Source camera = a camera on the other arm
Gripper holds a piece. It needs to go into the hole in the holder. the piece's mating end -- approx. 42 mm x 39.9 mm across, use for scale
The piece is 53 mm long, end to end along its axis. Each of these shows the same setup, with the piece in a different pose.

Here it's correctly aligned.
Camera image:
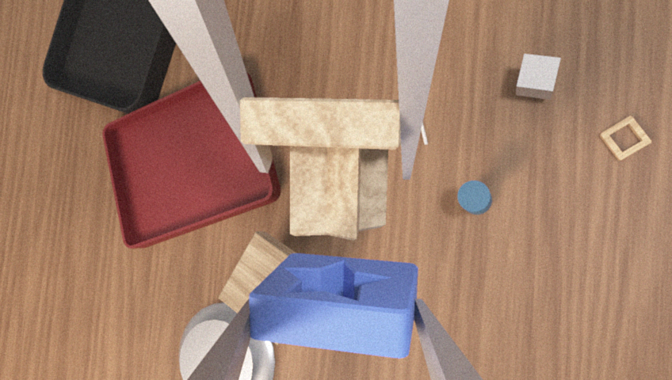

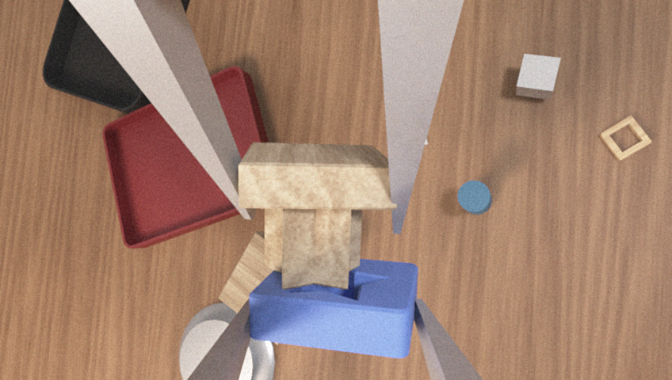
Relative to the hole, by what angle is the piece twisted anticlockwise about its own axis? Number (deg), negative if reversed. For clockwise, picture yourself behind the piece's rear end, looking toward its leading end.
17.7
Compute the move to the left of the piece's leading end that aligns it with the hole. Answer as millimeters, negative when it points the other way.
-8.2
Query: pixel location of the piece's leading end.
(313, 274)
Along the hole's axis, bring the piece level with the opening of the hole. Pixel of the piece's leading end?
(313, 276)
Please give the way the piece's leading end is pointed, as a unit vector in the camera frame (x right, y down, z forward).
[-0.03, 0.97, 0.23]
